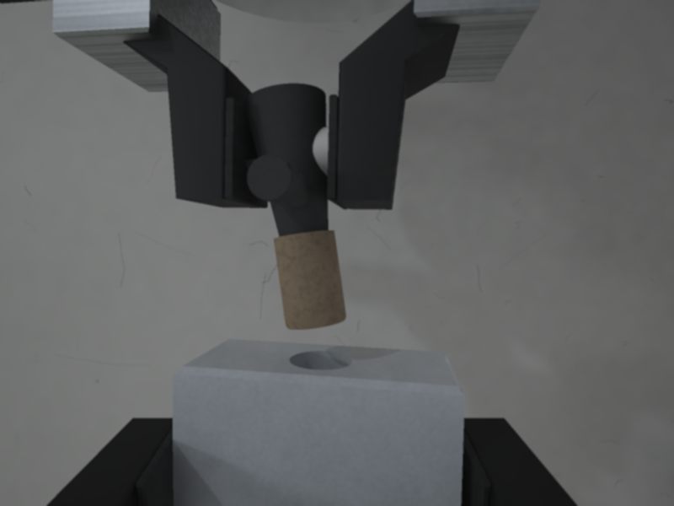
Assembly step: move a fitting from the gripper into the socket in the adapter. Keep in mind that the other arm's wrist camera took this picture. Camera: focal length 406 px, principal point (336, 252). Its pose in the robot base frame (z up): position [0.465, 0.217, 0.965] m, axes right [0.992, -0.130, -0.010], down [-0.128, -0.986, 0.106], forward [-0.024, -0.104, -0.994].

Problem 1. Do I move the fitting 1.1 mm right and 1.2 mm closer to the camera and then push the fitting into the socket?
Not yet. That move goes the wrong way. Swing the fitting's back end 9° right and 3° closer to the camera, pivoting on its tip. Shift the fitting 1.1 mm right and 1.2 mm farther from the camera. Then push it straight in.

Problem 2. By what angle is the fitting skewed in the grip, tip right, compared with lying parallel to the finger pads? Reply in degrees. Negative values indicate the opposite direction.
10

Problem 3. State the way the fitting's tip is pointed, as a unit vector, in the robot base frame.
[0.01, -0.99, 0.11]

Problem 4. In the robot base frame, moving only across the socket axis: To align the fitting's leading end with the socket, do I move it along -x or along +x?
+x

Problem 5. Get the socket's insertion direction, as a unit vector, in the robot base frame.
[-0.15, -0.99, 0.08]

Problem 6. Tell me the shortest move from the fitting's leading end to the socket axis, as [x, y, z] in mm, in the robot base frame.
[1.0, -0.2, -1.2]
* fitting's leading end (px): (316, 323)
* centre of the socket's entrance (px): (321, 359)
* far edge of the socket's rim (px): (321, 351)
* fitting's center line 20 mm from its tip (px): (301, 213)
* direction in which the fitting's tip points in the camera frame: [0.14, 0.99, -0.01]

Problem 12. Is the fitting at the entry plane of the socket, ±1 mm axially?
no
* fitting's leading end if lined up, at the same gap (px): (322, 322)
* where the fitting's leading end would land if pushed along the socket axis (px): (315, 361)
